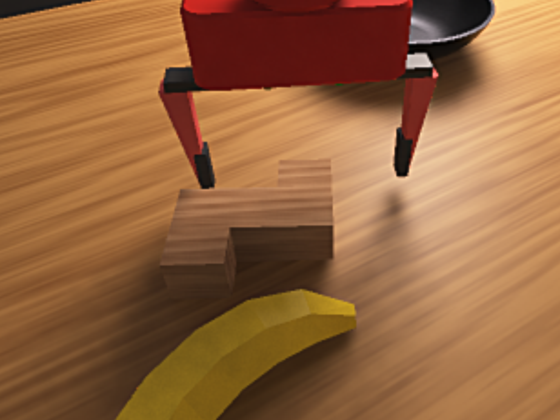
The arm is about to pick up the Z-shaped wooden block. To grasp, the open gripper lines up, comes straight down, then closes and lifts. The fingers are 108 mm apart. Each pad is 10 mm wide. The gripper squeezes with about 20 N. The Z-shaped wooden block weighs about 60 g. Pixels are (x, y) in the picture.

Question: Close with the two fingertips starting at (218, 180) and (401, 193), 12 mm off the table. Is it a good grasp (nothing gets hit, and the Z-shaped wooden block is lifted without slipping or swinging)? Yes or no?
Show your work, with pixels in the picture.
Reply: Way in: clear.
The fingers overlap it by 15 mm from their tips.
Width at the pads: 30 mm
Once gripped, the pads press on it head-on.
Weight: about 60 g
Center of mass: (257, 224), 41 mm horizontally from the middle of where it's gripped
The pads can hold that.
Answer: Yes
